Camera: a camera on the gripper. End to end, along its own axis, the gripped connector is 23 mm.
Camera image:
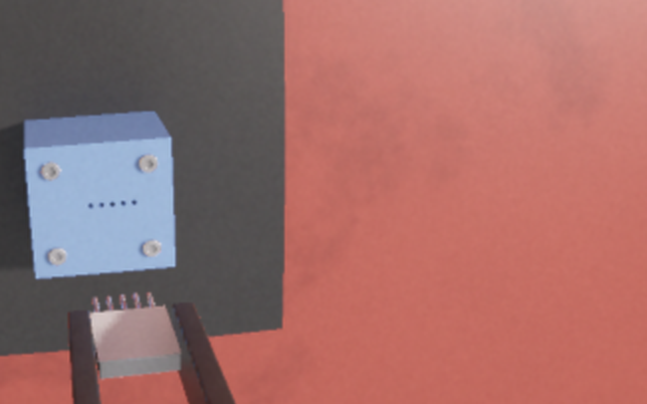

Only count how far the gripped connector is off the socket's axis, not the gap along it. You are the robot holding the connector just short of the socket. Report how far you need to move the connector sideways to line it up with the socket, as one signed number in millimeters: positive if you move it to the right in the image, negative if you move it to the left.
+3.1 mm

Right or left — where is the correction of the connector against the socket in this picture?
Right

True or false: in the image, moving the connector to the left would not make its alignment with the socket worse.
False

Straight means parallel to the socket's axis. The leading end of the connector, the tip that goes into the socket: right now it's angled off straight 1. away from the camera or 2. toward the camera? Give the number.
2

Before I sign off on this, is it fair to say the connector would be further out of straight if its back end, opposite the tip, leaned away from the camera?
Yes

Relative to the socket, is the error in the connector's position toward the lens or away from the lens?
Away from the lens

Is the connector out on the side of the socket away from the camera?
Yes
